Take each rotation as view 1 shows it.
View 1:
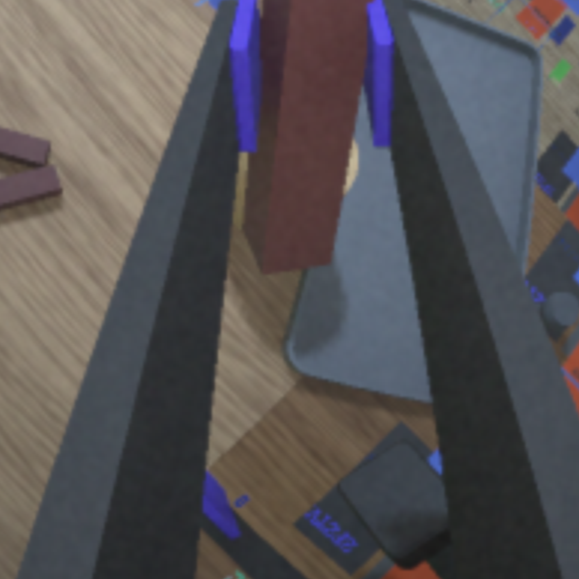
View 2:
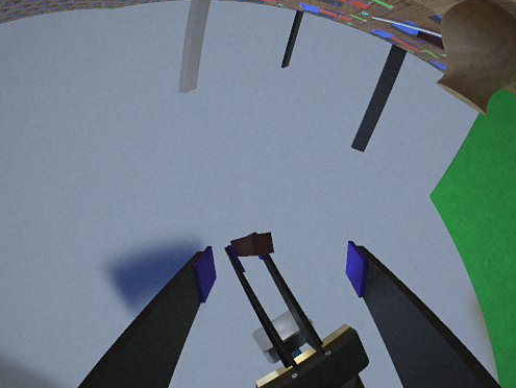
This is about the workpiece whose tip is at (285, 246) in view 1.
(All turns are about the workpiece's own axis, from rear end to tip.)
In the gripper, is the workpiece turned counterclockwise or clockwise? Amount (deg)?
Counterclockwise, 20°
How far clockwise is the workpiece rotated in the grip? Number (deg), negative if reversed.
-20
